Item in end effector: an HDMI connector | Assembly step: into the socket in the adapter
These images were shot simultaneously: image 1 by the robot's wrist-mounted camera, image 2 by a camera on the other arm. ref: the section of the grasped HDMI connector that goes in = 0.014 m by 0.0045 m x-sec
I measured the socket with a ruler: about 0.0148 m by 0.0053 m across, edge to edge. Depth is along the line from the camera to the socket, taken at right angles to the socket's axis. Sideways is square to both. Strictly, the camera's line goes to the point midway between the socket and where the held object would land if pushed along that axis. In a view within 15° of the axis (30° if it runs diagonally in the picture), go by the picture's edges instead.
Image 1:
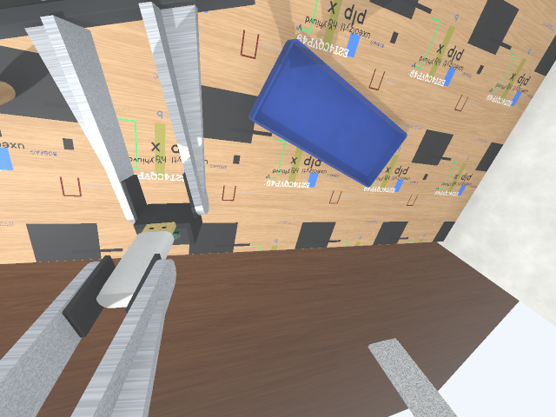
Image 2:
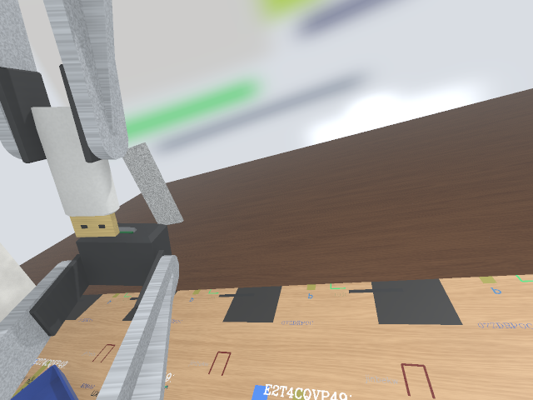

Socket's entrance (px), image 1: (166, 235)
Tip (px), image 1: (162, 226)
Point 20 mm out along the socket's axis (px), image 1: (152, 263)
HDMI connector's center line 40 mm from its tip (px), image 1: (125, 291)
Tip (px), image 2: (100, 234)
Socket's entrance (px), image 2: (118, 230)
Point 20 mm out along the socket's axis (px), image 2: (107, 182)
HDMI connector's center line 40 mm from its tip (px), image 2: (66, 119)
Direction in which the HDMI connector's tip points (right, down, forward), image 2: [0.02, 0.93, 0.36]
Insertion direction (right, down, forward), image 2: [0.01, 0.94, 0.34]
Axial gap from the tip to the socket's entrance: 3.0 mm
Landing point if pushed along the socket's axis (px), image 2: (101, 241)
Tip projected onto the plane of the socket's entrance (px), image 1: (164, 222)
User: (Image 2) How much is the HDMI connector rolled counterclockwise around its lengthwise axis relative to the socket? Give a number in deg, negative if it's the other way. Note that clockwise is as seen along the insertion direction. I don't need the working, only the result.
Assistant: 3
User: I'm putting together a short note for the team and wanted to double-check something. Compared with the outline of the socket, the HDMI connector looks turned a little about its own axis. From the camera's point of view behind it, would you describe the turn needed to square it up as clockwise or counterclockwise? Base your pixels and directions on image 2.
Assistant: Clockwise
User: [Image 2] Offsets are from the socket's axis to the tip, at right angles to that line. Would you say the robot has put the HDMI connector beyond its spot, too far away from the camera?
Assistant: No
